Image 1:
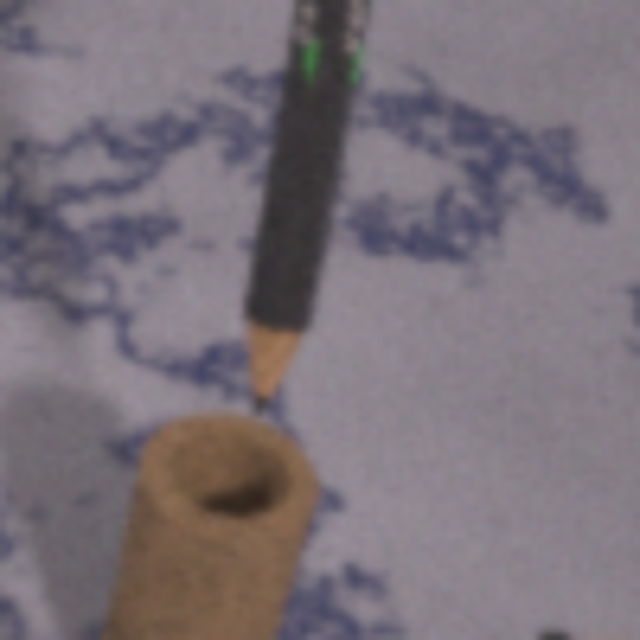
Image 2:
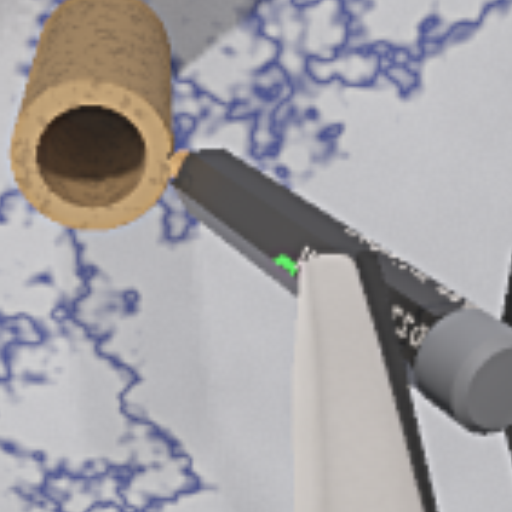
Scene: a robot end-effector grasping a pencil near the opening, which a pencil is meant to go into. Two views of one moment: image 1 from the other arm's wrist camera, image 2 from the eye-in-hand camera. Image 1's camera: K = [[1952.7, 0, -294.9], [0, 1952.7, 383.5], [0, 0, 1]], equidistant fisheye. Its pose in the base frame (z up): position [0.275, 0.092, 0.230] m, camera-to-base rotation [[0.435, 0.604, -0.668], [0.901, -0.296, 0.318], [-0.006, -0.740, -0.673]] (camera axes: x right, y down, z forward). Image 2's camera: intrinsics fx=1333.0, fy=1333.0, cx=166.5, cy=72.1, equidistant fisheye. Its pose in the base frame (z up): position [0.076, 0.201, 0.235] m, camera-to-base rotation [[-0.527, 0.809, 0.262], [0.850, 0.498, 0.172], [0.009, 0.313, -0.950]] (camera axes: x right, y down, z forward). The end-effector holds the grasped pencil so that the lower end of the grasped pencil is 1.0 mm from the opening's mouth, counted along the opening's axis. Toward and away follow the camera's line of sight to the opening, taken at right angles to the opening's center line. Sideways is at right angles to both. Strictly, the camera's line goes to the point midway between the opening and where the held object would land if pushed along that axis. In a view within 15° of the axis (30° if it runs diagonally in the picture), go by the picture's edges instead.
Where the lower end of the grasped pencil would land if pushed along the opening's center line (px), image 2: (170, 153)
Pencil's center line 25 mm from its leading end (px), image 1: (292, 240)
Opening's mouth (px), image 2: (91, 157)
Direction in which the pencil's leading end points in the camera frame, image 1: [-0.08, 0.92, 0.38]
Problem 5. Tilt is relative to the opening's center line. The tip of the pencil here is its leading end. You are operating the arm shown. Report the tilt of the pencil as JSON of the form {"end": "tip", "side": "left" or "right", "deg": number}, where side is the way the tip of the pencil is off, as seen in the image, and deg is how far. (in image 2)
{"end": "tip", "side": "left", "deg": 19.4}
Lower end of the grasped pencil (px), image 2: (170, 155)
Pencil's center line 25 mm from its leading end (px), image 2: (237, 203)
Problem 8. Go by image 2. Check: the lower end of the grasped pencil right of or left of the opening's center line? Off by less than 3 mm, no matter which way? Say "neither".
Right
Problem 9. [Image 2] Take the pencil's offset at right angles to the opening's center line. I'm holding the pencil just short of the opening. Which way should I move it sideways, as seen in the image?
Left.
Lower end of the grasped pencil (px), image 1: (258, 414)
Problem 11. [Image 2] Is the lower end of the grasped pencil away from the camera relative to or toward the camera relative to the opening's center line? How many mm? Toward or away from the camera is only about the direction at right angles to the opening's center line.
1.2 mm toward
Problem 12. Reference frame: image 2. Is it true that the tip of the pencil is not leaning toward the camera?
Yes
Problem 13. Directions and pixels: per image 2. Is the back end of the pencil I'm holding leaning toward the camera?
Yes.
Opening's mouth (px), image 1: (230, 473)
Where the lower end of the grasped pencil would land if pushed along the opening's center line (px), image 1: (257, 419)
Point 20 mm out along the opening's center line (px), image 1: (258, 359)
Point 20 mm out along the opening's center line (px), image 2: (85, 212)
